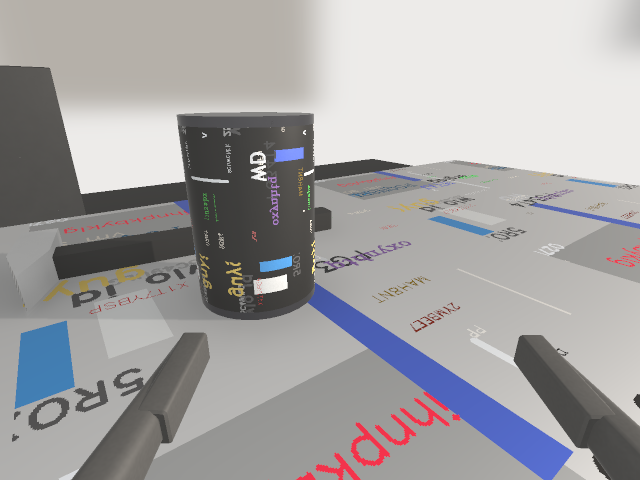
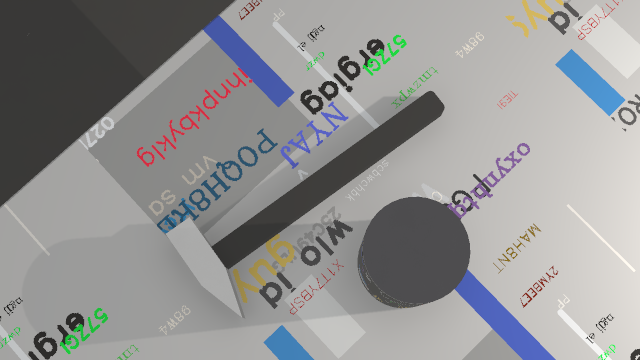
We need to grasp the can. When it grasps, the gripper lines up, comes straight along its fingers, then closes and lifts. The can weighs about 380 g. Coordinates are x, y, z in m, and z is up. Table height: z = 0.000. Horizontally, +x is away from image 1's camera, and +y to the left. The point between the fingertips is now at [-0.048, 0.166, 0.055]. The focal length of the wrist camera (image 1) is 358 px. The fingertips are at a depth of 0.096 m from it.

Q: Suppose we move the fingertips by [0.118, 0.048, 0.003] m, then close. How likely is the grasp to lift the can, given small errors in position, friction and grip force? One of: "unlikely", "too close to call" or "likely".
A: too close to call

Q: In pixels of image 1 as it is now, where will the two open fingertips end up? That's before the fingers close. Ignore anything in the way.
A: [184, 211] and [326, 211]

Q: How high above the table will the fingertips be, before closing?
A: 0.058 m
